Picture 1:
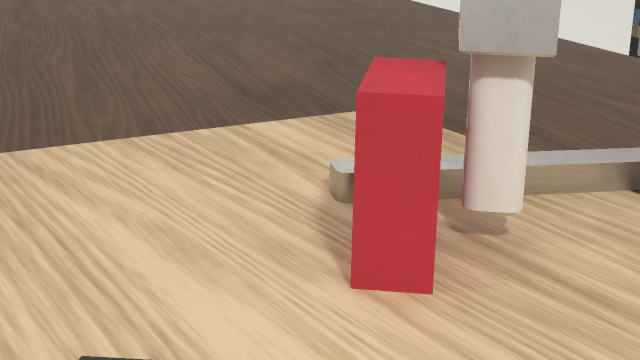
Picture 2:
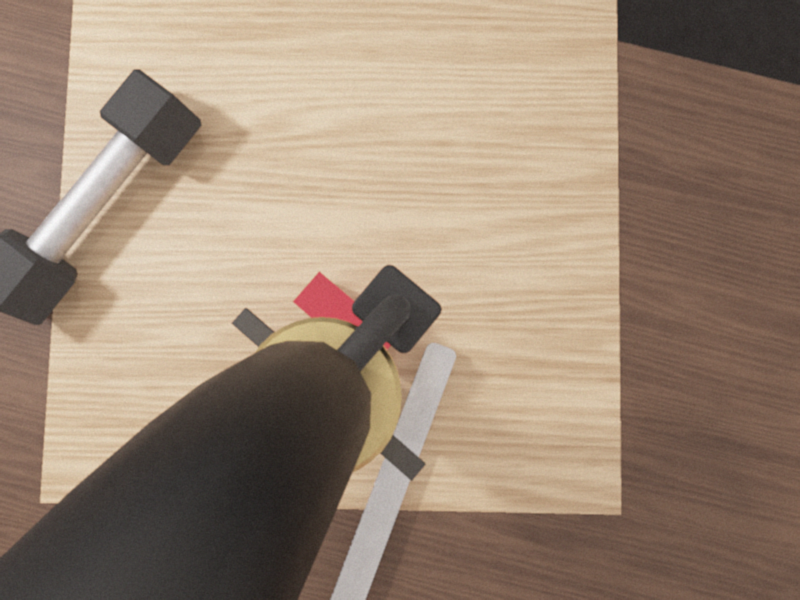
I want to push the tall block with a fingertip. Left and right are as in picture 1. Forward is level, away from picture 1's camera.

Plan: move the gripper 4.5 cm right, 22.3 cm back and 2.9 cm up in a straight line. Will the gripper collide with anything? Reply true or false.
true
